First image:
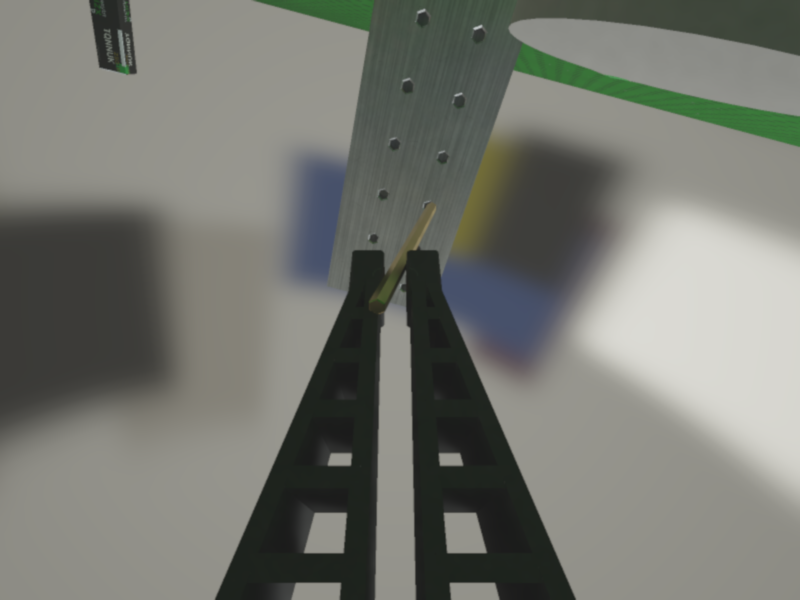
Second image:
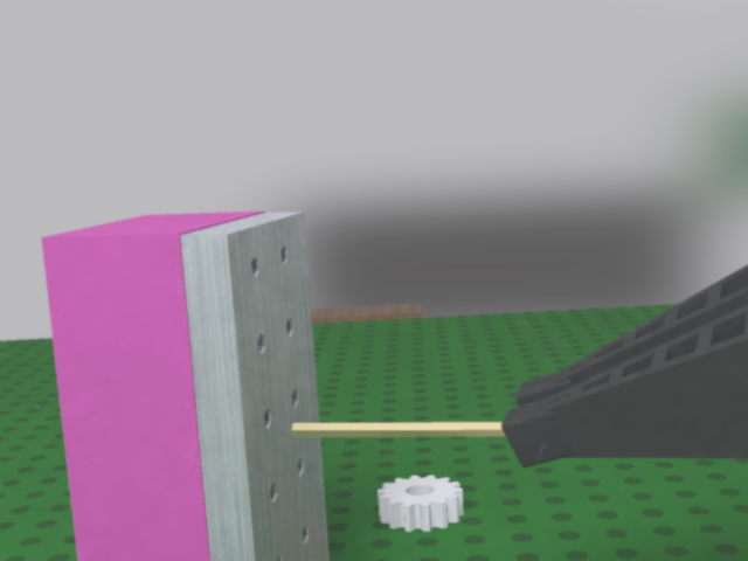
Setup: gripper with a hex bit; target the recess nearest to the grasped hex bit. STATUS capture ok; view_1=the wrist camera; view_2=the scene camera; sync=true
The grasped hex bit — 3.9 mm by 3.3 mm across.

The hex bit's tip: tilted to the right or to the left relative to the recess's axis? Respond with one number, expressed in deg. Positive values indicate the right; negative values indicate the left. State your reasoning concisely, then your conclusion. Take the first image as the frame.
Tip at (431, 206)
50 mm back along its center line: (405, 255)
If it were straight, that would be at (428, 262)
The difference has a component of 23.7 px to the left
At about 3.77 px/mm, that's 23.7 / 3.77 = 6.3 mm
Its tail end leans asin(6.3 / 50) = 7° that way, so its tip points to the right
Answer: 7
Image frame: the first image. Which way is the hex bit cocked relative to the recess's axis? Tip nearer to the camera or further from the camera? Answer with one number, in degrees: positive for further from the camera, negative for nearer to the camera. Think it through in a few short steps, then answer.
Tip at (431, 206)
50 mm back along its center line: (405, 255)
If it were straight, that would be at (428, 262)
The difference has a component of 5.4 px nearer to the camera
At about 3.44 px/mm, that's 5.4 / 3.44 = 1.6 mm
Its tail end leans asin(1.6 / 50) = 2° that way, so its tip points further from the camera
Answer: 2
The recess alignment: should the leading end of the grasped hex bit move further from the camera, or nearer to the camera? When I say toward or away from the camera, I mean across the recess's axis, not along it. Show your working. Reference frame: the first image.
The first image: tip at (431, 206), recess at (428, 206)
The second image: tip at (293, 430), recess at (267, 418)
Let g be the gap along the axis, d the offset away from the first image's camera, and s the offset to the right in the first image
s ≈ 1.3 mm
In the first image it looks -0.1 mm out along the axis: 0.29 g + 0.96 d - 0.01 s = -0.1
In the second image it looks 6.4 mm out along the axis: 0.92 g - 0.2 d - 0.34 s = 6.4
Solving: g = 7.0 mm, d = -2.2 mm
Answer: Further
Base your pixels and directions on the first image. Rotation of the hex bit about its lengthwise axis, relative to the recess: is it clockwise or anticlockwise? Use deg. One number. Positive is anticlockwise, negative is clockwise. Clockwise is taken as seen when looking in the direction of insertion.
14
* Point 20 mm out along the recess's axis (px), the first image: (427, 223)
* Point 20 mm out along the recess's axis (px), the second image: (343, 421)
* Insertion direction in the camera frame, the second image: [-0.95, 0.01, 0.30]
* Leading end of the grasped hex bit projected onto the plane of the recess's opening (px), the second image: (267, 429)
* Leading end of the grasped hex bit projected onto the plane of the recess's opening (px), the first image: (432, 201)
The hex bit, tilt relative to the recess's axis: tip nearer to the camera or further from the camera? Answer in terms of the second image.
Nearer
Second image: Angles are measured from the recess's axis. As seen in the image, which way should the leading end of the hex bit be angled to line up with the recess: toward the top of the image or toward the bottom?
top
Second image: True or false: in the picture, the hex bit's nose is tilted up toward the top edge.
False
